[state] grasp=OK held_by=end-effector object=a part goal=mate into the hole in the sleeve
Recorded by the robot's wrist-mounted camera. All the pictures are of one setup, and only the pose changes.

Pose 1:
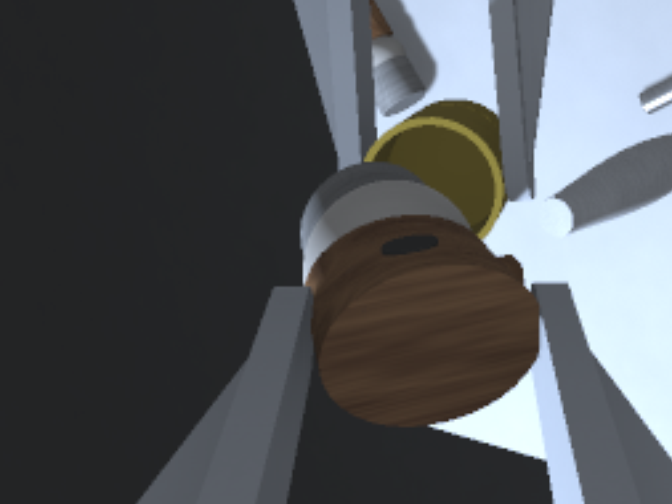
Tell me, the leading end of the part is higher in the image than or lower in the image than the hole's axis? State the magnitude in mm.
5 mm lower
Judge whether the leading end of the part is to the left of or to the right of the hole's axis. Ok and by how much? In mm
9 mm left
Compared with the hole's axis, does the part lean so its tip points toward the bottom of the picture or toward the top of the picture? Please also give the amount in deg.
1° down

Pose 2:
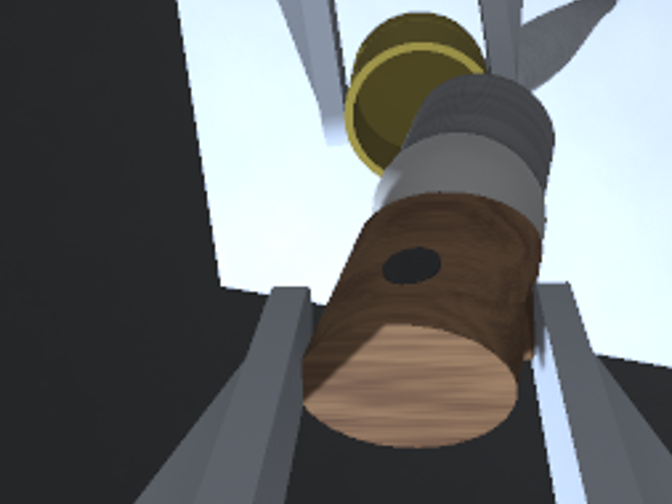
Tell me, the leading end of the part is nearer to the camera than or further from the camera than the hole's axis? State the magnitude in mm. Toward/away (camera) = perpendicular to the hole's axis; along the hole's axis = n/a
2 mm further
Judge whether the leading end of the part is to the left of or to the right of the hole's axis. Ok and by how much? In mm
12 mm right
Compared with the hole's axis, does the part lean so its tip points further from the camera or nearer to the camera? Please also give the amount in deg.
10° nearer

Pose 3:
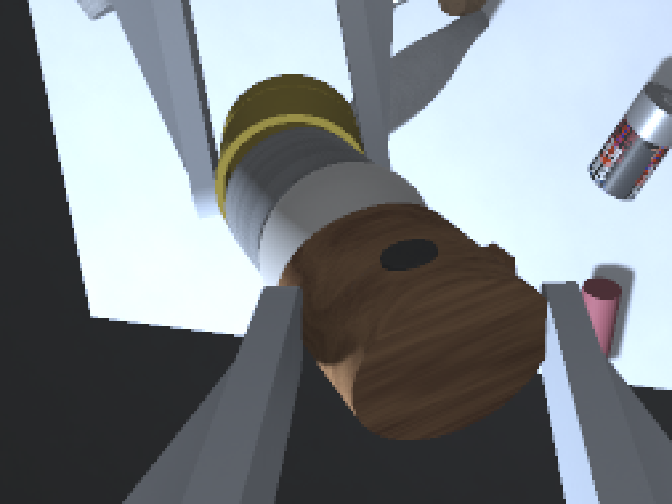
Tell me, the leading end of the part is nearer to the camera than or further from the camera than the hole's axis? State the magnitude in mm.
4 mm nearer
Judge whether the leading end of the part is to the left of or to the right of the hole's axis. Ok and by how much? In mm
0 mm
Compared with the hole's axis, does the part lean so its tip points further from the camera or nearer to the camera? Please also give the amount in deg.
0°

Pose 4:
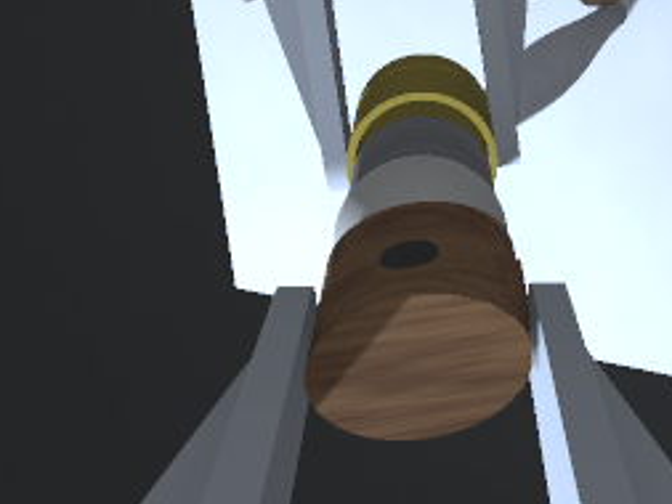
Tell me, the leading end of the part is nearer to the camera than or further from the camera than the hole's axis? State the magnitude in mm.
0 mm
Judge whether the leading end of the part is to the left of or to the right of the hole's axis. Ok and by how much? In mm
0 mm
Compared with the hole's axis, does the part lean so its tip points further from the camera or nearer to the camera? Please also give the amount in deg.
0°

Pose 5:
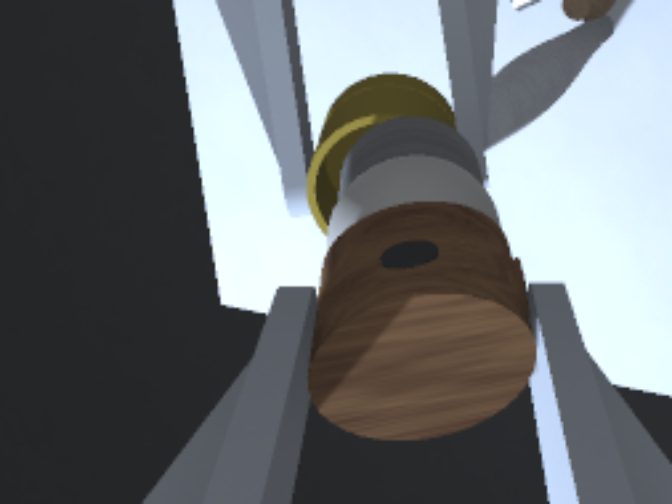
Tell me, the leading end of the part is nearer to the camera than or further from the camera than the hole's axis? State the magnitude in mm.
3 mm nearer
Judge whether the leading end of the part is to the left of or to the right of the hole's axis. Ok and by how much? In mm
5 mm right
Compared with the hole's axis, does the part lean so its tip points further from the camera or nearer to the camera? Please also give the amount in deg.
0°

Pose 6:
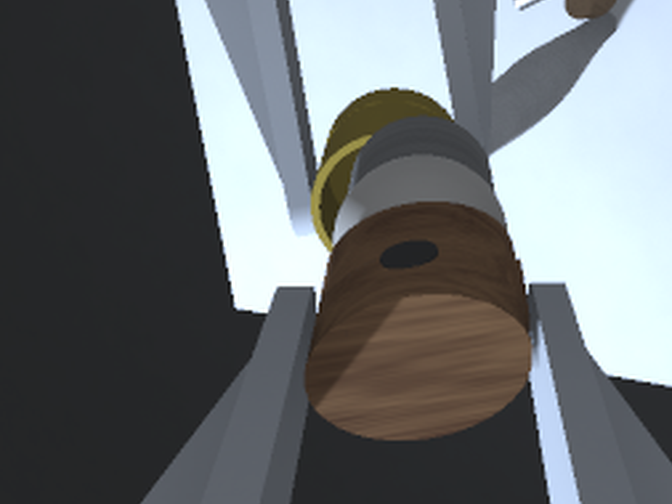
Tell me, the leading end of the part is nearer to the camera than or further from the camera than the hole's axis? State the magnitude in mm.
6 mm nearer
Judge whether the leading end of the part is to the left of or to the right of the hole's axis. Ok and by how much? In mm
6 mm right
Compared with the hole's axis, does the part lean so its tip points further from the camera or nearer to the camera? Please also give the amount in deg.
0°
